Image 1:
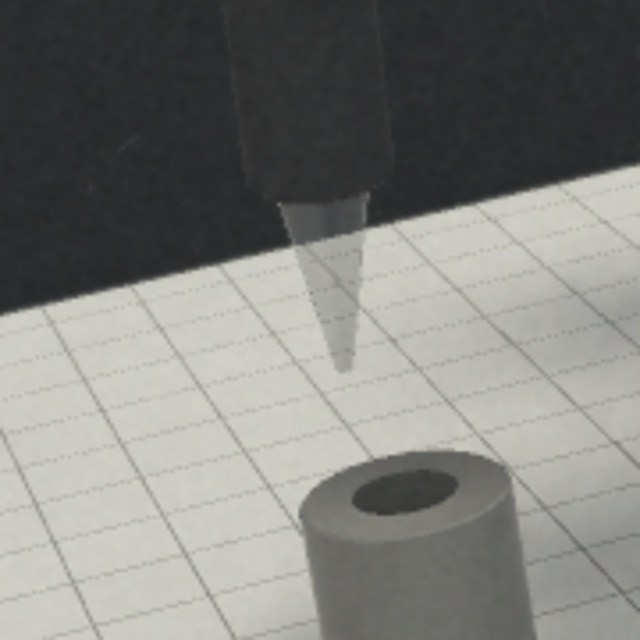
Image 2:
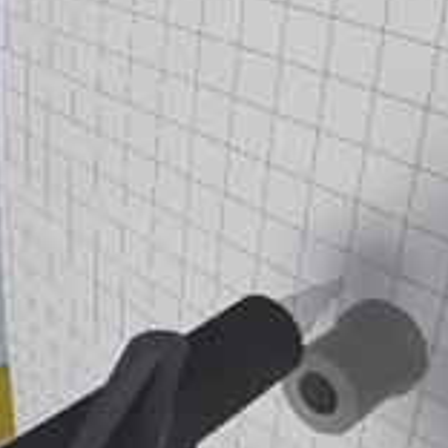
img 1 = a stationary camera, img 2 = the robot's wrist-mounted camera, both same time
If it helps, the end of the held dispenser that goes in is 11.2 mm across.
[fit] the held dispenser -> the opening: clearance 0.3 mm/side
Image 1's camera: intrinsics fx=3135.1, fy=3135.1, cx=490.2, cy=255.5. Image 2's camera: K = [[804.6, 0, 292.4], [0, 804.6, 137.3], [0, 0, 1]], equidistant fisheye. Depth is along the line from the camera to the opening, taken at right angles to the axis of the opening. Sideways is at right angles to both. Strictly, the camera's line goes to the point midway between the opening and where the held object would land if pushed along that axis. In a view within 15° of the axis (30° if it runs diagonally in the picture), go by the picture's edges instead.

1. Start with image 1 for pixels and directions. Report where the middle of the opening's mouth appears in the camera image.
(404, 492)

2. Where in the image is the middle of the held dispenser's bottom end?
(344, 368)

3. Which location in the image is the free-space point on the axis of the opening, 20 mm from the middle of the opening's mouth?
(376, 322)

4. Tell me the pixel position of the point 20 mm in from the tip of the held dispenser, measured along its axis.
(325, 213)

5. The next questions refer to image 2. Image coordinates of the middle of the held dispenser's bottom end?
(340, 282)

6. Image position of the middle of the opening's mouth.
(317, 393)

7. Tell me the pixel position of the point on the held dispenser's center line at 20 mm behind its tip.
(284, 323)

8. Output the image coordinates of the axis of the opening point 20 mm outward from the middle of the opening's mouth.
(264, 431)

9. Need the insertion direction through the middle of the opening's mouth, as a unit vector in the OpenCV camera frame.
[0.62, -0.21, 0.75]

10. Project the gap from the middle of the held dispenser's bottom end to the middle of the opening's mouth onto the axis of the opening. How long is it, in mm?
2.8 mm

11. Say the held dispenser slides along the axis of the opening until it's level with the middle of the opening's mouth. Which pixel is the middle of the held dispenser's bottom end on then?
(347, 278)

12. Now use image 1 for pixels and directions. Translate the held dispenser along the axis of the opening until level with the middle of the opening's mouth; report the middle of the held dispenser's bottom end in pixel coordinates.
(348, 390)

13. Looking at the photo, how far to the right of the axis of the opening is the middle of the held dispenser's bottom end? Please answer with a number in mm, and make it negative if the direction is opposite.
-4.4

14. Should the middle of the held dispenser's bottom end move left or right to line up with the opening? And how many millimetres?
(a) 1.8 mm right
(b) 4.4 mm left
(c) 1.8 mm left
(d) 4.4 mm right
d

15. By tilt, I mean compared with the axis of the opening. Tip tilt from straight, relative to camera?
3.3° away from the camera.

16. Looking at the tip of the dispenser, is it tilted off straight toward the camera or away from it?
Away

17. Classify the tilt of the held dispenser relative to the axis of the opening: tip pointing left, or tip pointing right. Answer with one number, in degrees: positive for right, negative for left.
-2.6

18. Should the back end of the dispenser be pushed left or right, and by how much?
Left, 2.6°

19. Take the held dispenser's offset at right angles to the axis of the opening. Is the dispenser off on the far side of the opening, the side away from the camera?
Yes

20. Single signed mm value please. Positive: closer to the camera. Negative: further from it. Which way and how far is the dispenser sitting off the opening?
-34.2

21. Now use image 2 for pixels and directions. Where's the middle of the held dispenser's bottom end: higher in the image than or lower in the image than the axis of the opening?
higher

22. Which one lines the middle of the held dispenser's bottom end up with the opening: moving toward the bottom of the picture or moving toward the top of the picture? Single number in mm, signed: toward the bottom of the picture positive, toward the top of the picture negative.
18.6

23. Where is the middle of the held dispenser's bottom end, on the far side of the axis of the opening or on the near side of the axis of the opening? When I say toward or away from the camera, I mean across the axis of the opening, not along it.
near side

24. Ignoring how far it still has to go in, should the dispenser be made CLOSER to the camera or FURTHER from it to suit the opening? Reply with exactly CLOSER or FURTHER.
FURTHER
